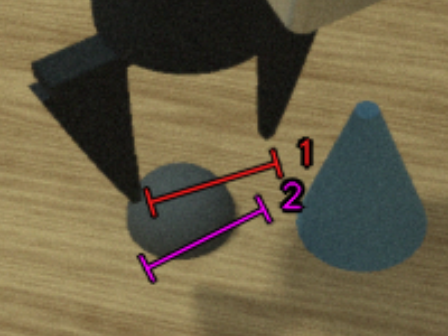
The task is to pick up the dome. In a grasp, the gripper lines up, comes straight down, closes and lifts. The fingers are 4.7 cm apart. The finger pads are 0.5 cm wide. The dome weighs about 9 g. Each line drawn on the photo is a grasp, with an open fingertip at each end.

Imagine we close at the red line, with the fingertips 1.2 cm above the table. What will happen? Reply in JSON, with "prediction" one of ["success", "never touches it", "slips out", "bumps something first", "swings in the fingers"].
{"prediction": "bumps something first"}
